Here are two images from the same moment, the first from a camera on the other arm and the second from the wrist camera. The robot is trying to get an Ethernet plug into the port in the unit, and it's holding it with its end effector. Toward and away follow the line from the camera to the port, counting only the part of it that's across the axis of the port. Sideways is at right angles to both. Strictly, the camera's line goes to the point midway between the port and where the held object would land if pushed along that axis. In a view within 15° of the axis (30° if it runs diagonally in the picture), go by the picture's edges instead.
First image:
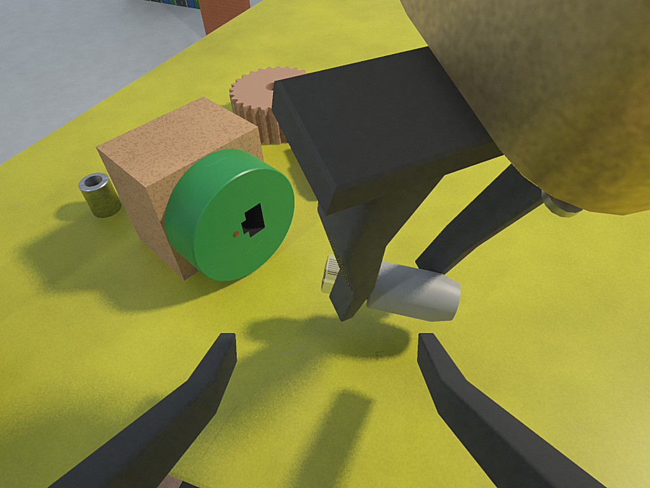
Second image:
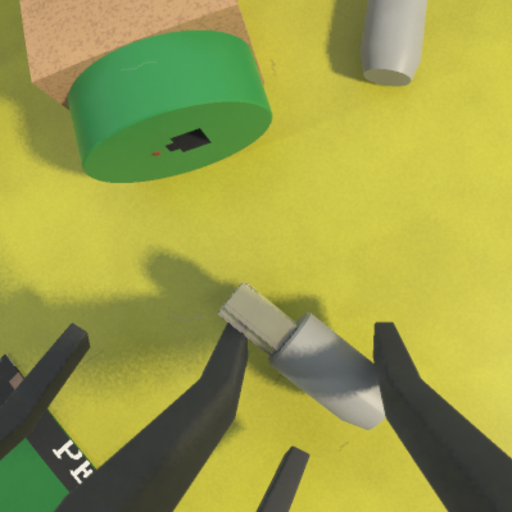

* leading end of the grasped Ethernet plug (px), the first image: (324, 273)
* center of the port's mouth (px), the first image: (255, 220)
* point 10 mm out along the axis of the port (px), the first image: (273, 233)
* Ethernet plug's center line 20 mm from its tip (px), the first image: (386, 286)
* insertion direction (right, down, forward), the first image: [-0.71, -0.49, 0.51]
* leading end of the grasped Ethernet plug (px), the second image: (234, 293)
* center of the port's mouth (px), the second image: (191, 140)
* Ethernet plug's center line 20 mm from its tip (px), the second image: (305, 350)
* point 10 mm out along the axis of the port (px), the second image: (202, 181)
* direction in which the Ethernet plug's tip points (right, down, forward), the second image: [-0.77, -0.63, 0.00]
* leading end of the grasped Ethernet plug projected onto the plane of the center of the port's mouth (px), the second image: (188, 141)
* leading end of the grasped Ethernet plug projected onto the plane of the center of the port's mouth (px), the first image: (253, 221)
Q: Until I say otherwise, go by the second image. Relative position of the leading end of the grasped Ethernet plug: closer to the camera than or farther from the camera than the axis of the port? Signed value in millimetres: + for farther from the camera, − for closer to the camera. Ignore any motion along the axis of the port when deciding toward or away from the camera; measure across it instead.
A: 0.4
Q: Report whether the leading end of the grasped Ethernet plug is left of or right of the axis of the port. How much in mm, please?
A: 0.6 mm left
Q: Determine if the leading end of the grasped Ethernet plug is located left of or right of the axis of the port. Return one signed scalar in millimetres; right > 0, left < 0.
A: -0.6
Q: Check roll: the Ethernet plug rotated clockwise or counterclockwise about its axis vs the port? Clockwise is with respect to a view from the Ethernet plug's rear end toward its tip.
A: clockwise
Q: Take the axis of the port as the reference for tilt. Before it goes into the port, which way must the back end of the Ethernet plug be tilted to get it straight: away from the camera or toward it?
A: The back end must be tilted 3° toward the camera.
